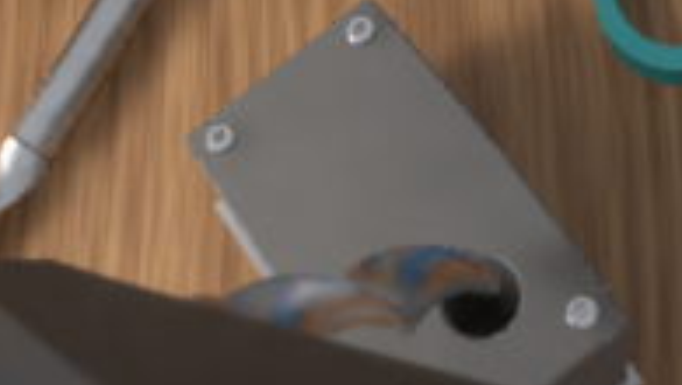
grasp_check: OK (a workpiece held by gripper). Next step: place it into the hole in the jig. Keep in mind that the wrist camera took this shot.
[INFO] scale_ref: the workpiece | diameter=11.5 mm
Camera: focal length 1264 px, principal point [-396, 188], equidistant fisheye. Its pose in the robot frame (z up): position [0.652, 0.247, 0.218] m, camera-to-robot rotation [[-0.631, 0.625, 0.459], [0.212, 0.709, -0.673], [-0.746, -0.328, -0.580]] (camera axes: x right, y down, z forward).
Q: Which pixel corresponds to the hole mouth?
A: [481, 295]
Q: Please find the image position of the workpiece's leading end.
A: [468, 270]
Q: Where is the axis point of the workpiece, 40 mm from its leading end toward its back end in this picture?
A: [320, 315]
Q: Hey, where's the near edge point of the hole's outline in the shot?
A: [490, 334]
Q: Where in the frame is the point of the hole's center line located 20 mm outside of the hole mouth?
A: [468, 244]
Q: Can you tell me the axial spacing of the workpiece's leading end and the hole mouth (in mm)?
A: 9.2 mm
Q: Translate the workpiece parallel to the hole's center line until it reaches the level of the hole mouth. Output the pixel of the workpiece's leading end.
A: [474, 293]
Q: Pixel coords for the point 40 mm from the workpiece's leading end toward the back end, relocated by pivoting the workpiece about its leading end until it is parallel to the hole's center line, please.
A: [432, 145]
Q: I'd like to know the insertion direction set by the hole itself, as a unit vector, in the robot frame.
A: [0.13, 0.00, -0.99]
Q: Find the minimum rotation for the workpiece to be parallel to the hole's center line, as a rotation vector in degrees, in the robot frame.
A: [8, -33, 1]
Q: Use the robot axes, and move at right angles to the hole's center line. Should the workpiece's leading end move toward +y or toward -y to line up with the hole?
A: +y
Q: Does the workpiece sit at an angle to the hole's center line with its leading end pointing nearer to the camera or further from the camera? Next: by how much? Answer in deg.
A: Further, 21 deg
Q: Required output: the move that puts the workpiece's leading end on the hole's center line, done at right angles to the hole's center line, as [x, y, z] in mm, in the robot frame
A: [-0.6, 1.0, -0.1]
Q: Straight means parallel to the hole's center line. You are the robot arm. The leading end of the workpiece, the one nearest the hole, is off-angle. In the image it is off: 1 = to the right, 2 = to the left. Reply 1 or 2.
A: 1
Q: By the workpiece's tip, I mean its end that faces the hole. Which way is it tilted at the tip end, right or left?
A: right
